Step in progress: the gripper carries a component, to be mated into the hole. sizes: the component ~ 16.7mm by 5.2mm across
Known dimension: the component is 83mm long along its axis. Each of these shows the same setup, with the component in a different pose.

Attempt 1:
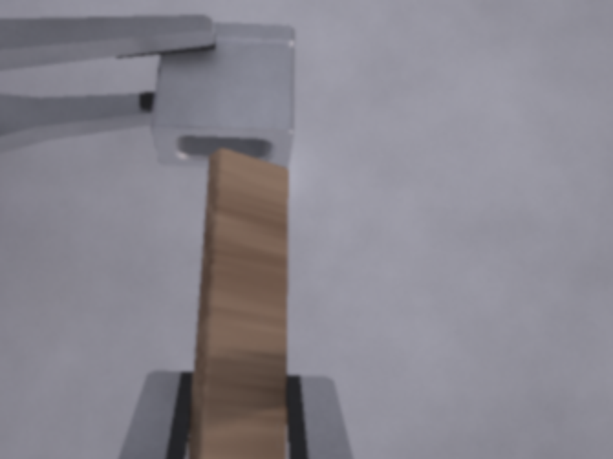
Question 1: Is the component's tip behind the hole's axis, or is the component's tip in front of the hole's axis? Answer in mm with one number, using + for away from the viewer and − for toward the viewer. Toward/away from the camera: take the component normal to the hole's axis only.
-21.4

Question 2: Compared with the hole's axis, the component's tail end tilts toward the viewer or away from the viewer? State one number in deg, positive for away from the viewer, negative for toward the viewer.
0

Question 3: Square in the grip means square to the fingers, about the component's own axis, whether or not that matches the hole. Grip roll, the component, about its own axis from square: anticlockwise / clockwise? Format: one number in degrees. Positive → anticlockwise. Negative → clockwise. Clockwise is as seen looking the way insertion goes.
-31

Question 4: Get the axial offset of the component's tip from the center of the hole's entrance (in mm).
13.0 mm

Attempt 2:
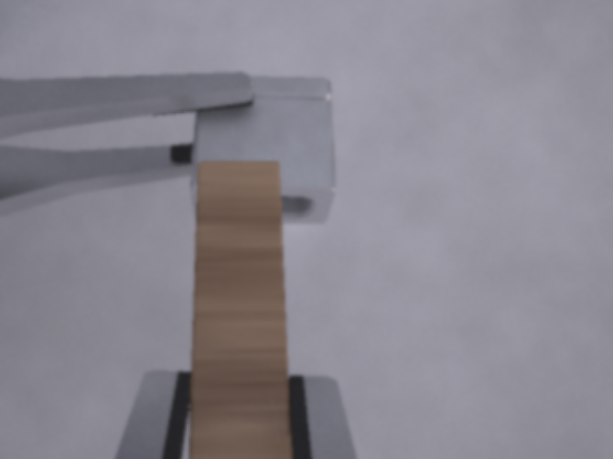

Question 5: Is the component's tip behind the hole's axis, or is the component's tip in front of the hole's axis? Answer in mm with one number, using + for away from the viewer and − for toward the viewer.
-22.5

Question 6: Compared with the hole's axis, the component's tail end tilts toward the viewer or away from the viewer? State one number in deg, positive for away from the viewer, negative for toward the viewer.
-2

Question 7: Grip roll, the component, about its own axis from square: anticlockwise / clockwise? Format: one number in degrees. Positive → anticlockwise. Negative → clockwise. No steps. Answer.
+1

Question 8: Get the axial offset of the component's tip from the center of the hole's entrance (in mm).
0.4 mm

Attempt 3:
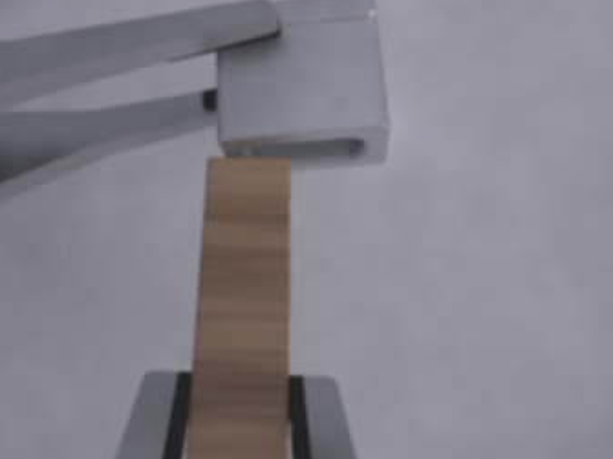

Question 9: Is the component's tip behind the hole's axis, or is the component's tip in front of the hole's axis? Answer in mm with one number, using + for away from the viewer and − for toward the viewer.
+0.9

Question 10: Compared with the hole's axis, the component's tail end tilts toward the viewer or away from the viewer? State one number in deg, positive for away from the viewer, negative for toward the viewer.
-5

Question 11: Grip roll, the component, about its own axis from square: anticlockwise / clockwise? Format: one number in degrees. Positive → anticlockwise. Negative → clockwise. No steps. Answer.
+5

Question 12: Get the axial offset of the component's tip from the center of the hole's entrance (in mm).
0.8 mm

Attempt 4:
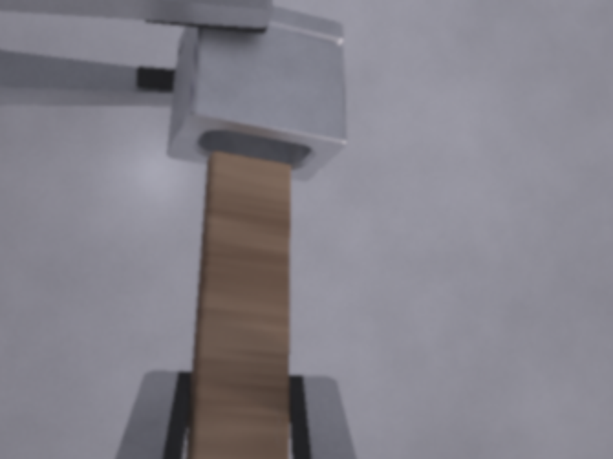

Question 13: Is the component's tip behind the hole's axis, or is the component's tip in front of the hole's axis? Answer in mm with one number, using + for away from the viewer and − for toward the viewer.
-0.4

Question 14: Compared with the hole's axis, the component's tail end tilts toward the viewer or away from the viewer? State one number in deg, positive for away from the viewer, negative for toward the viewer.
0

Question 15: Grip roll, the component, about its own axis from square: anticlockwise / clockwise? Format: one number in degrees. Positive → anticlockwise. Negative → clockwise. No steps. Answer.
-18

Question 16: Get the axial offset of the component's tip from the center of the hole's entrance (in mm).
2.6 mm

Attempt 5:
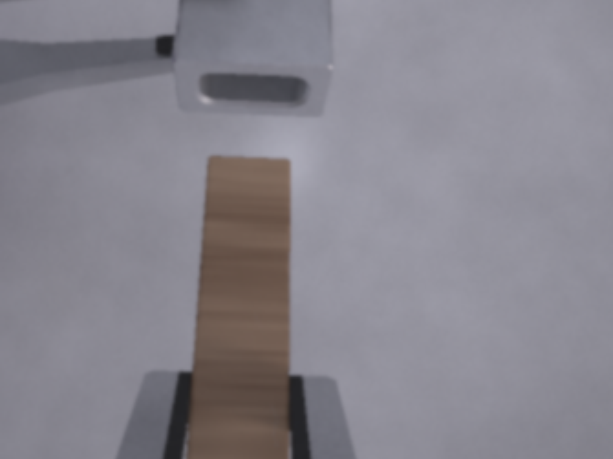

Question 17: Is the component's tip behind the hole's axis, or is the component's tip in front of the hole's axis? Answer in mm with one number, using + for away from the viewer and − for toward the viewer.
0.0

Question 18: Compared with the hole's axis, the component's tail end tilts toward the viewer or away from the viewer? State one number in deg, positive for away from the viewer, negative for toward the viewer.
0

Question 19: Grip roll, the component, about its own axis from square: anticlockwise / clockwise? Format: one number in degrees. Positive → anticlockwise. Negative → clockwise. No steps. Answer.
0

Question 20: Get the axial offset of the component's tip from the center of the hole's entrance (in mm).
16.7 mm

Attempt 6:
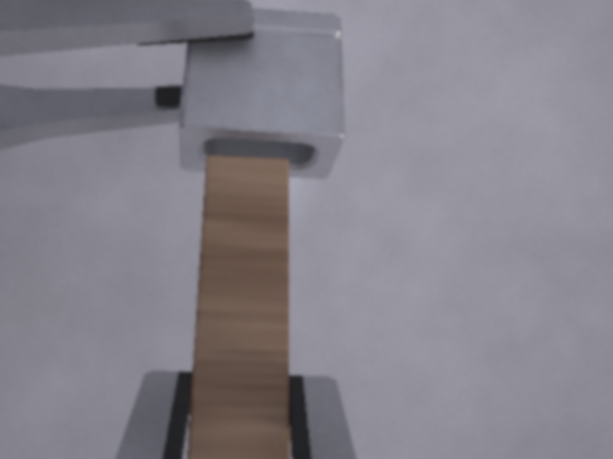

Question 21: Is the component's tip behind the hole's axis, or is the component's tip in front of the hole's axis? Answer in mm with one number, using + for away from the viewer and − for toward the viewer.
-2.4

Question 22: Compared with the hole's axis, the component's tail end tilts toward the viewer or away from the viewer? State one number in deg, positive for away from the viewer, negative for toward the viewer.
0

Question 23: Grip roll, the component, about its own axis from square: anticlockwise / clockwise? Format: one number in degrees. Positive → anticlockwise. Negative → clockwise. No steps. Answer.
-2

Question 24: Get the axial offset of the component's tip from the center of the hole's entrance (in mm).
2.8 mm
